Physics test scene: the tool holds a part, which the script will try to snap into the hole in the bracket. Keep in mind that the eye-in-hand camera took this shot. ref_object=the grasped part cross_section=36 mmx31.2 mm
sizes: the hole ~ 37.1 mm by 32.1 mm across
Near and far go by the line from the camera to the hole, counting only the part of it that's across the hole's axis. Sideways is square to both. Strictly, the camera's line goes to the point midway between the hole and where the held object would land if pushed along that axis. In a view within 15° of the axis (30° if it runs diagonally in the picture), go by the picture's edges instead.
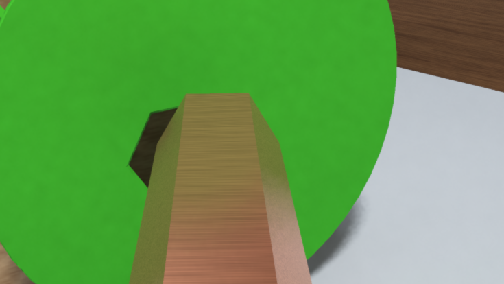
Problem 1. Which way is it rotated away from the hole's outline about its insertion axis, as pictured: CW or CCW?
CW
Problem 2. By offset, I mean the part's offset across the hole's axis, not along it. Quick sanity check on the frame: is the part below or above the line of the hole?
Above
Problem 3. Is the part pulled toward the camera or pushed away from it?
pulled
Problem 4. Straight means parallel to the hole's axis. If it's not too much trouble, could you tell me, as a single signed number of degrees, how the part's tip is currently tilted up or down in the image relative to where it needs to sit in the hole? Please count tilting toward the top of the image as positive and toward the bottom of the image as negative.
+19°
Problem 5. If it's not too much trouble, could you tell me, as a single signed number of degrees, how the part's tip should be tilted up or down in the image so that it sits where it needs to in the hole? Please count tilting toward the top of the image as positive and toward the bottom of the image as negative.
-19°
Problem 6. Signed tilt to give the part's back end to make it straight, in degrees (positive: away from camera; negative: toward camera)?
+19°
